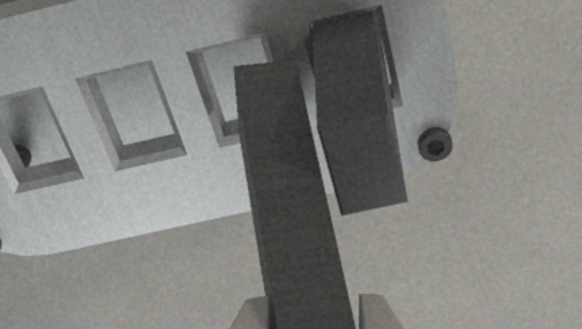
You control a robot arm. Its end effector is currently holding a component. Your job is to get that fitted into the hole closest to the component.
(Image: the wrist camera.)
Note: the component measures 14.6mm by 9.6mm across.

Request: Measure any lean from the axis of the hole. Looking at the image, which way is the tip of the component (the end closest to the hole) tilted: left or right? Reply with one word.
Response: left

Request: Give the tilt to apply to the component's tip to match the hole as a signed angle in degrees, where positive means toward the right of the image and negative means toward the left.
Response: +9°

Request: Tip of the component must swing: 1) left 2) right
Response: 2

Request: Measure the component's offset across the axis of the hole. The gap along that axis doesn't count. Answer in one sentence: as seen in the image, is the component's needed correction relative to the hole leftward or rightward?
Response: Its needed correction is leftward.

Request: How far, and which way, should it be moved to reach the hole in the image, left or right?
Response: 4 mm left

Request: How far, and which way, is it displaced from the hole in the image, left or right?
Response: 4 mm right

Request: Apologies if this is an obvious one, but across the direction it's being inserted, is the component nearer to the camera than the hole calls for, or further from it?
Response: nearer

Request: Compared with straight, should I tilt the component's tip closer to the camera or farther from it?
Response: Farther from the camera.

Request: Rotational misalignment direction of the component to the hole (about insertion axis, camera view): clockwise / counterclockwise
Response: clockwise

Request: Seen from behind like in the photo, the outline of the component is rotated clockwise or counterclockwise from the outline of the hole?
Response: clockwise
